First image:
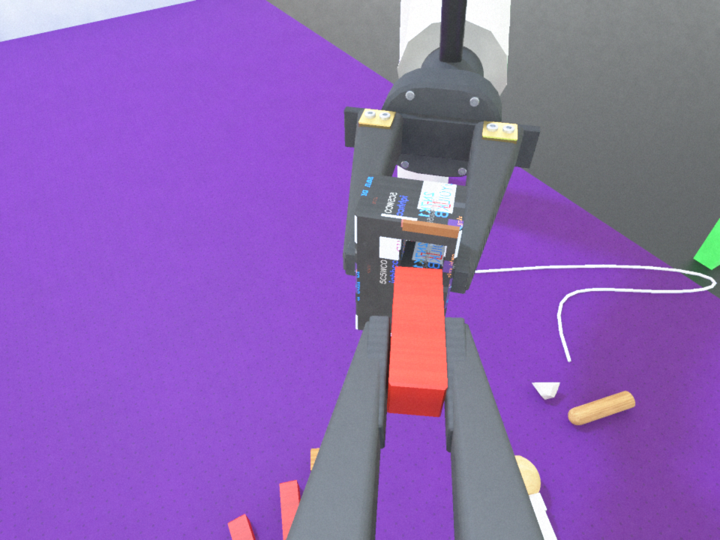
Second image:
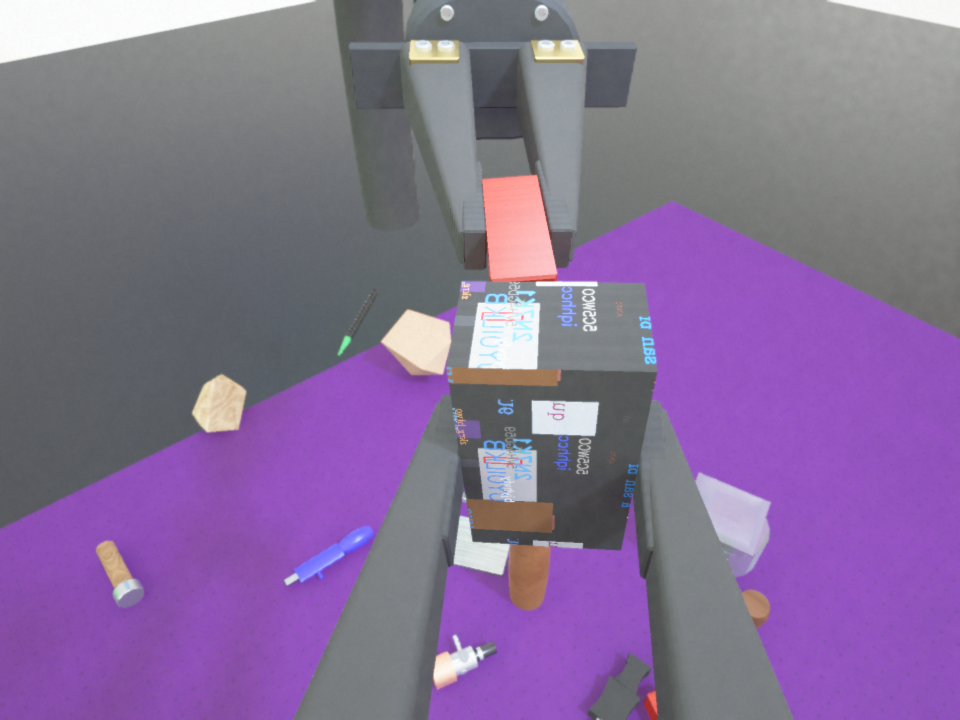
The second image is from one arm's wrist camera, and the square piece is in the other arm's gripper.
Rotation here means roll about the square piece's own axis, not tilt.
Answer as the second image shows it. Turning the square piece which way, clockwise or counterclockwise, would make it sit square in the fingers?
clockwise
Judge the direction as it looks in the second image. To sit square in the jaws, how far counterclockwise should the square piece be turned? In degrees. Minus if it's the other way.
-4
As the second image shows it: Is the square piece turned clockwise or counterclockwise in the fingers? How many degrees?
counterclockwise, 4°
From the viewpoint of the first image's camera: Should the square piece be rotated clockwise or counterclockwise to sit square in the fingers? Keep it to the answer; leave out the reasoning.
counterclockwise
